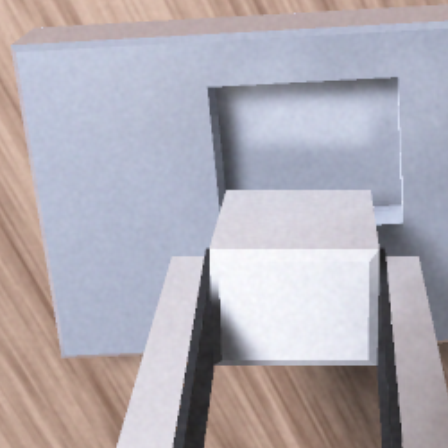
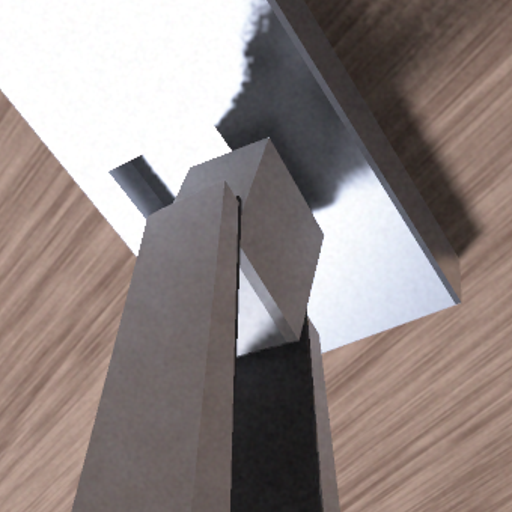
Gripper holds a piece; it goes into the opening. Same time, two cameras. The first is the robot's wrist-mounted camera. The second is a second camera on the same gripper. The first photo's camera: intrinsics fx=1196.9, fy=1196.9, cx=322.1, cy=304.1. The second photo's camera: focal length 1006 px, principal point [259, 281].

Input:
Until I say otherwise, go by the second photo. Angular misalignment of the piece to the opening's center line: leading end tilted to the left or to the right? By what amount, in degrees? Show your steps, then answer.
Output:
Leading end at [259, 197]
10 mm back along its center line: [243, 241]
If it were straight, that would be at [248, 242]
The difference has a component of 5.0 px to the left
At about 8.01 px/mm, that's 5.0 / 8.01 = 0.6 mm
Its rear end leans asin(0.6 / 10) = 3° that way, so its leading end points to the right
Final answer: right, 3°
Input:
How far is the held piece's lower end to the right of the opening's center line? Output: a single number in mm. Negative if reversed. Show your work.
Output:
Leading end at [259, 197], opening at [200, 204]
Gap along the axis ≈ 2.3 mm
Pushed straight in, it lands at [261, 187]
Its miss has a component of 53.8 px to the right
Scale that way ≈ 7.38 px/mm
Offset = 53.8 / 7.38 = 7.3 mm
Final answer: 7.3
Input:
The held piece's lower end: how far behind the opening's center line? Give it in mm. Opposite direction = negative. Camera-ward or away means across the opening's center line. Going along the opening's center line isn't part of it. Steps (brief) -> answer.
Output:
The second photo: leading end at [259, 197], opening at [200, 204]
The first photo: leading end at [299, 239], opening at [307, 156]
Let g be the gap along the axis, d the offset away from the second photo's camera, and s the offset to the right in the second photo
s ≈ 7.3 mm
In the second photo it looks -3.2 mm out along the axis: 0.59 g + 0.81 d - 0.04 s = -3.2
In the first photo it looks 9.3 mm out along the axis: 0.29 g - 0.52 d + 0.8 s = 9.3
Solving: g = 2.4 mm, d = -5.3 mm
Final answer: -5.3
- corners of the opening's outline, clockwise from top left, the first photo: [207, 87], [398, 77], [403, 223], [221, 231]
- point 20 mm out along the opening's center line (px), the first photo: [298, 215]
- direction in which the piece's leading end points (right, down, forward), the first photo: [0.00, -0.35, 0.94]
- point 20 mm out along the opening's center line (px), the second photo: [172, 297]
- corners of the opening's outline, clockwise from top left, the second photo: [107, 171], [209, 120], [292, 237], [193, 279]
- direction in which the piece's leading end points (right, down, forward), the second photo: [0.19, -0.61, 0.77]
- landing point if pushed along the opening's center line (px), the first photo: [300, 232]
